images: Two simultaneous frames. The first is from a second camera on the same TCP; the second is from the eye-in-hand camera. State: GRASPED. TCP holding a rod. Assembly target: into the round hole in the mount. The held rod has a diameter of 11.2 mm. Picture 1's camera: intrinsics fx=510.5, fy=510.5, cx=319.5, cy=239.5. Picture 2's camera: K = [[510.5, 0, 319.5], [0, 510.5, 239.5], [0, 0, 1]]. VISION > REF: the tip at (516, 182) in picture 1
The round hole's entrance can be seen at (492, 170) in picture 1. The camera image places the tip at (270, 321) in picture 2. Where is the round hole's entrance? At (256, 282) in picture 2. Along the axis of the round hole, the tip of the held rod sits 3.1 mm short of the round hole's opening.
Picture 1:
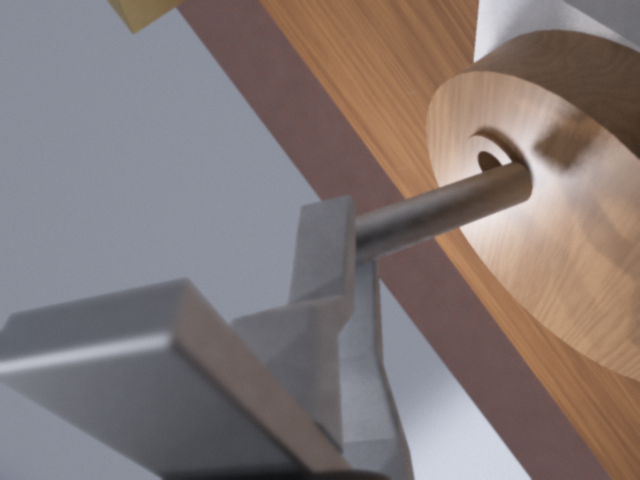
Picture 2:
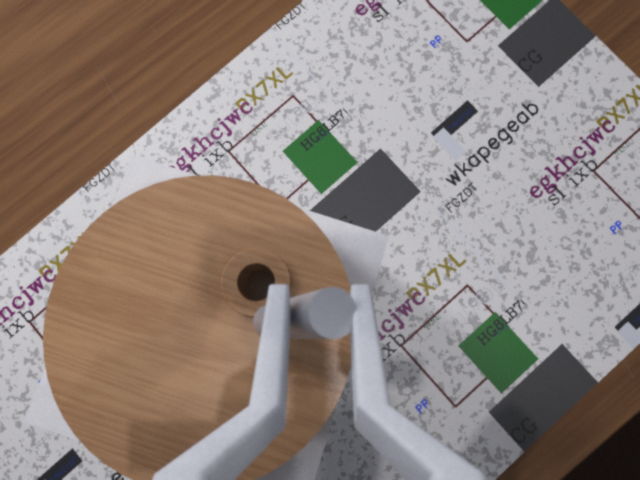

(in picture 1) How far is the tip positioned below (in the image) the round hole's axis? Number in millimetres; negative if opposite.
+6.6
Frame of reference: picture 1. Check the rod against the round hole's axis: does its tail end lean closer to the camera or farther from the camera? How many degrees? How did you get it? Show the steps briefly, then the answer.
If it were straight, the rod would be seen about 63° from end-on
It's seen about 50° from end-on
Its tail end leans 63 - 50 = 13° closer to the camera, so its tip points farther from the camera
Answer: 13° closer
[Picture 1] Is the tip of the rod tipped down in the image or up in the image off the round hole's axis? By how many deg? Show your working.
Tip at (516, 182)
30 mm back along its center line: (422, 217)
If it were straight, that would be at (426, 246)
The difference has a component of 25.8 px up in the image
At about 3.98 px/mm, that's 25.8 / 3.98 = 6.5 mm
Its tail end leans asin(6.5 / 30) = 13° that way, so its tip points down in the image
Answer: 13° down
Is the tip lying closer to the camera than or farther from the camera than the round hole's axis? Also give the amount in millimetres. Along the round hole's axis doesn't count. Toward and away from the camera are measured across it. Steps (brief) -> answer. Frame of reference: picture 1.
Tip at (516, 182), round hole at (492, 170)
Gap along the axis ≈ 3.1 mm
Pushed straight in, it lands at (525, 176)
Its miss has a component of 22.5 px closer to the camera
Scale that way ≈ 1.76 px/mm
Offset = 22.5 / 1.76 = 12.8 mm
Answer: 12.8 mm closer
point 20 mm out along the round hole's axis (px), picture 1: (438, 207)
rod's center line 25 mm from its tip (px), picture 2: (289, 319)
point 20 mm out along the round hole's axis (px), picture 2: (247, 275)
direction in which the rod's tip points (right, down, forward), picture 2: [-0.31, 0.18, 0.93]
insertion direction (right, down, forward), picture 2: [0.00, 0.18, 0.98]
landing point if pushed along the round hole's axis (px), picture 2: (270, 322)
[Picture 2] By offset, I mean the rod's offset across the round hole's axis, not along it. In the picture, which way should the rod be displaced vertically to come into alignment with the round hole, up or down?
Up
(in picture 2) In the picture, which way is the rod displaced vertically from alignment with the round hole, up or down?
Down
